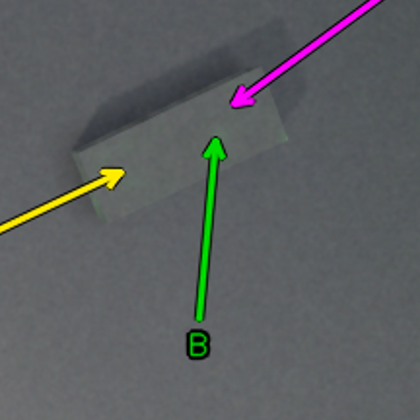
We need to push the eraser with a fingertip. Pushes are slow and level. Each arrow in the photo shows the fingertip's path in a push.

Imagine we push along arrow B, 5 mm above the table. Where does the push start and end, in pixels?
From [199, 318] to [215, 140]

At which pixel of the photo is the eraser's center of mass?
[176, 145]

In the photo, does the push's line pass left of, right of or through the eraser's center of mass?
Right of it

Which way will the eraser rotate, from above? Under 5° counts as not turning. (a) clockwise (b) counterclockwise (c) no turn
b
